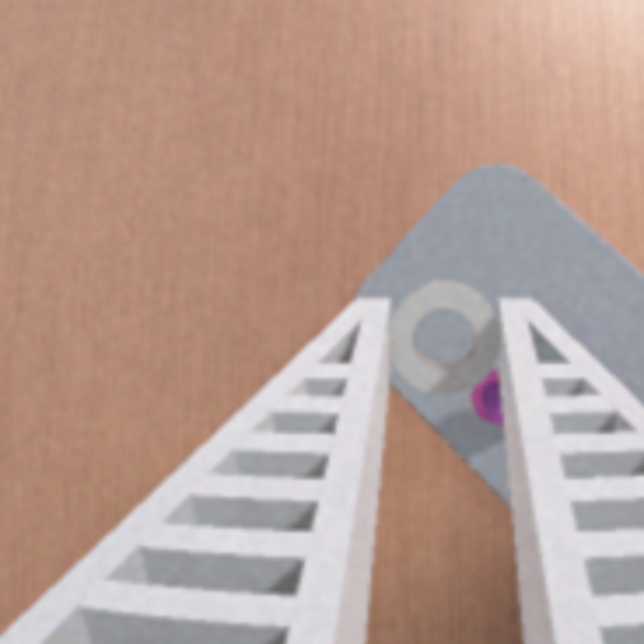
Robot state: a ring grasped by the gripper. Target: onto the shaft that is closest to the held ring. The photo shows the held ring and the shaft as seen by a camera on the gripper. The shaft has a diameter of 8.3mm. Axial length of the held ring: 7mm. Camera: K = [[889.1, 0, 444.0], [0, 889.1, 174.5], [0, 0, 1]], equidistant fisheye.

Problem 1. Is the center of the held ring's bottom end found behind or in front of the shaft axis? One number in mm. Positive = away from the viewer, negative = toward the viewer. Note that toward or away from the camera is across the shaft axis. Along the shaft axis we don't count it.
8.5

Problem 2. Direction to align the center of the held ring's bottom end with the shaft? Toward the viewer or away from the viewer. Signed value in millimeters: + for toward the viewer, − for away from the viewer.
8.5

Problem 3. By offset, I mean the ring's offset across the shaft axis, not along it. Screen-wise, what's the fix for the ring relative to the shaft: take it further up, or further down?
Take it further down on the screen.

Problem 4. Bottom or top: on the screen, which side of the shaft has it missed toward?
top

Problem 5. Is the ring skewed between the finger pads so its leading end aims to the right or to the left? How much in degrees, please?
0.0°

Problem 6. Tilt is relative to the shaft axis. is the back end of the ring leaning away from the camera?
no

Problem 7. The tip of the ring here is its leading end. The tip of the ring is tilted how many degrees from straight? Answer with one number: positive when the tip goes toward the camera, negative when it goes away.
-19.3°

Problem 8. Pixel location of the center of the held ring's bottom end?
(444, 334)

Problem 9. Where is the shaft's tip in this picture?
(495, 396)

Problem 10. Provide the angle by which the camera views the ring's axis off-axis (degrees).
6.2°

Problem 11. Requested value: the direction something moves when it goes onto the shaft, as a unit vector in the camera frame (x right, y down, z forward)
[0.29, 0.26, 0.92]

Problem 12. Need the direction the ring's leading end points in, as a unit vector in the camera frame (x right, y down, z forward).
[0.00, 0.07, 1.00]

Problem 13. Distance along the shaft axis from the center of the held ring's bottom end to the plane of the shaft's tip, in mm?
Can't tell exactly when looking along the axis: probably 0 to 7 mm. A side view would help.

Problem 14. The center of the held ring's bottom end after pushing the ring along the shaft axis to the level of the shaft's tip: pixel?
(452, 336)
